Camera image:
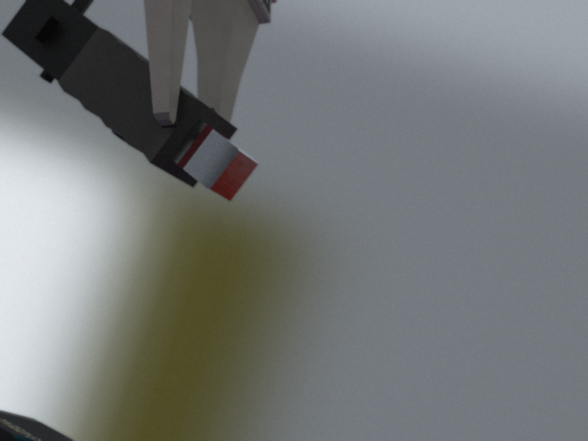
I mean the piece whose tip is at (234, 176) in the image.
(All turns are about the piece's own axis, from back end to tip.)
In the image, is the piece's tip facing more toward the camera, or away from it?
toward

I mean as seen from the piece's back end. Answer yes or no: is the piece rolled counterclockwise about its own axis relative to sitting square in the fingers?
no

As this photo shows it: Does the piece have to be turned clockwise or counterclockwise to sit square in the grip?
clockwise

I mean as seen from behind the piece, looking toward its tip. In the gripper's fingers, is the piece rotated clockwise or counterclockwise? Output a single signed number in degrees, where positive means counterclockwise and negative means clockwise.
-11

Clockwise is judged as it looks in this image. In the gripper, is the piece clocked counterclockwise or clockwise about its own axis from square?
counterclockwise
